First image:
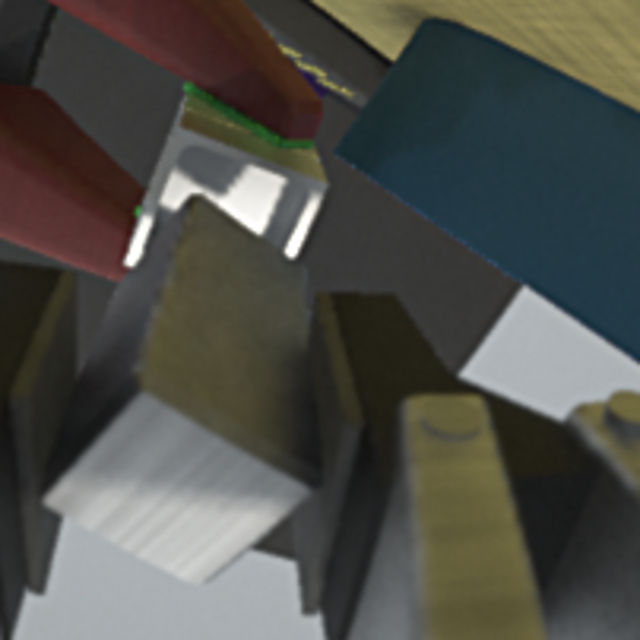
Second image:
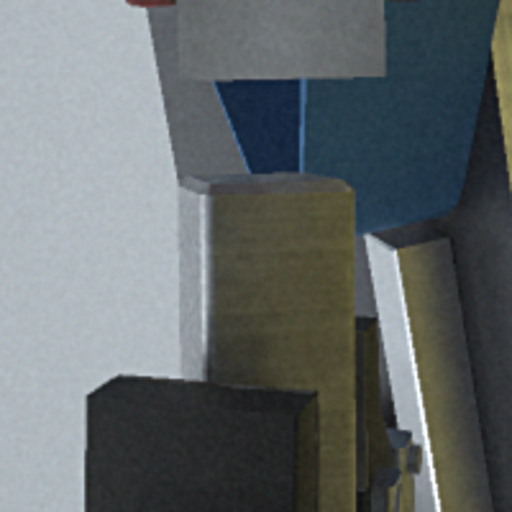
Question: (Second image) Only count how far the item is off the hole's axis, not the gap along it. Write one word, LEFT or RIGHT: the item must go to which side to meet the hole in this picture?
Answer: RIGHT
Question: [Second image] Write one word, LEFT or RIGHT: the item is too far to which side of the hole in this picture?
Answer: LEFT
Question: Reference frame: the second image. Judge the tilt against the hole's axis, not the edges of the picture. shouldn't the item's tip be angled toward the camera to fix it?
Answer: yes
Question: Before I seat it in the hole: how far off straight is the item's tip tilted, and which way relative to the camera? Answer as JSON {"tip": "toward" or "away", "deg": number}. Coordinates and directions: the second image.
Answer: {"tip": "away", "deg": 3.4}
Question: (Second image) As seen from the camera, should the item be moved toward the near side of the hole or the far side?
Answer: far
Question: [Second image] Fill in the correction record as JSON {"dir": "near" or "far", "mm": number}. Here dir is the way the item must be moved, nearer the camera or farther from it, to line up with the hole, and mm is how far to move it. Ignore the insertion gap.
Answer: {"dir": "far", "mm": 0.7}
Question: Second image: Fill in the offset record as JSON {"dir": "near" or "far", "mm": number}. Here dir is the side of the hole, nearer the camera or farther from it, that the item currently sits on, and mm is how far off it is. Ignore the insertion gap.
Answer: {"dir": "near", "mm": 0.7}
